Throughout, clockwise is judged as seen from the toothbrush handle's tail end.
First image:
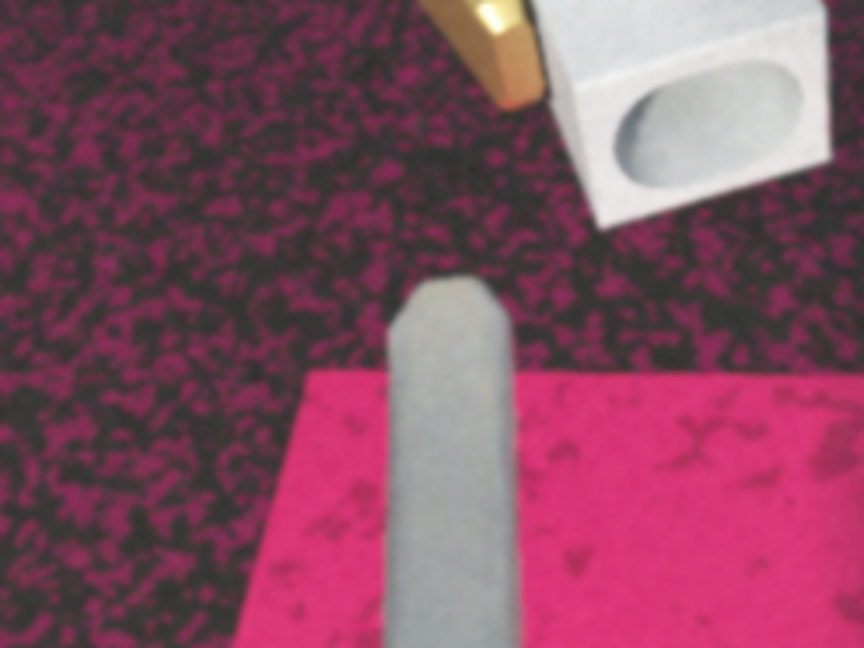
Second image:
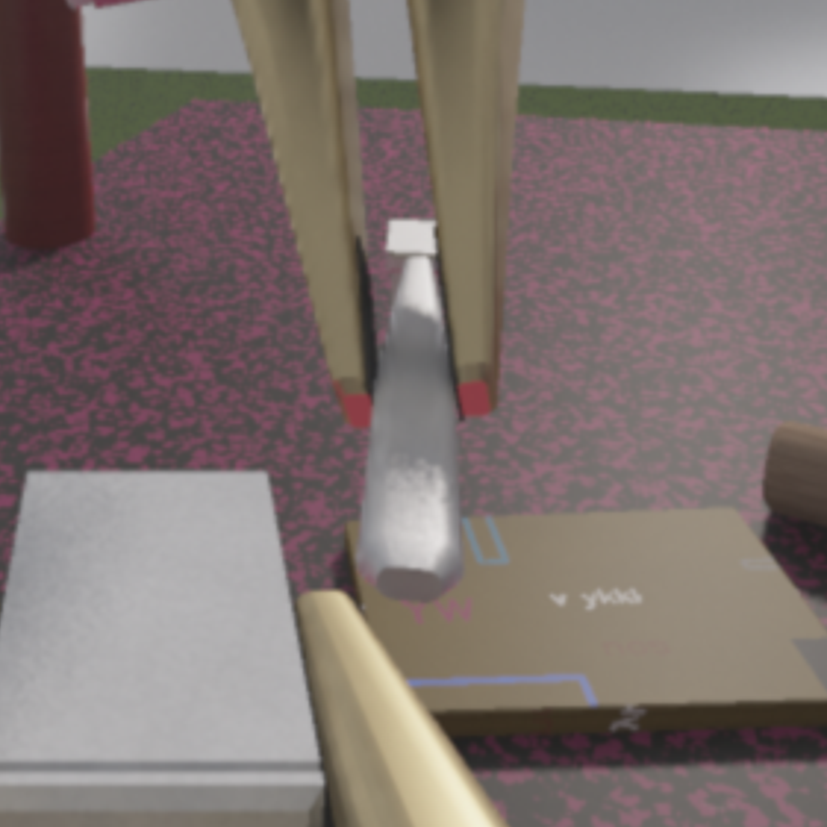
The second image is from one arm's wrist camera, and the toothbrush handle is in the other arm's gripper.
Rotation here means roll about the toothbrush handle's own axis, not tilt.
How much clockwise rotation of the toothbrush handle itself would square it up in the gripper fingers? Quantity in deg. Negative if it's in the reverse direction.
11
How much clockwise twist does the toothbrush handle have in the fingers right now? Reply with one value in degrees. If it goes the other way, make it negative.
-11
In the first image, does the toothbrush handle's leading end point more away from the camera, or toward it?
Away
